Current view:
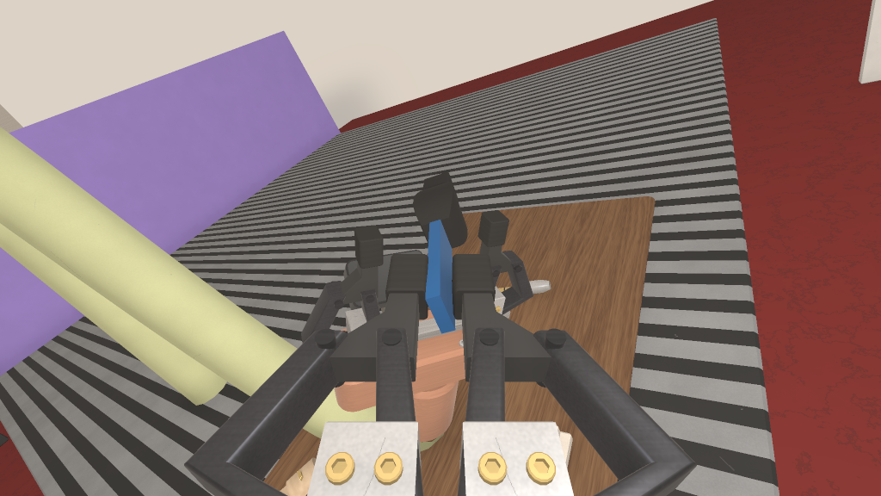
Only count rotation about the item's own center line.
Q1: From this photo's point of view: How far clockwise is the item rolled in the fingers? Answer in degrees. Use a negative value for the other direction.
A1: -19
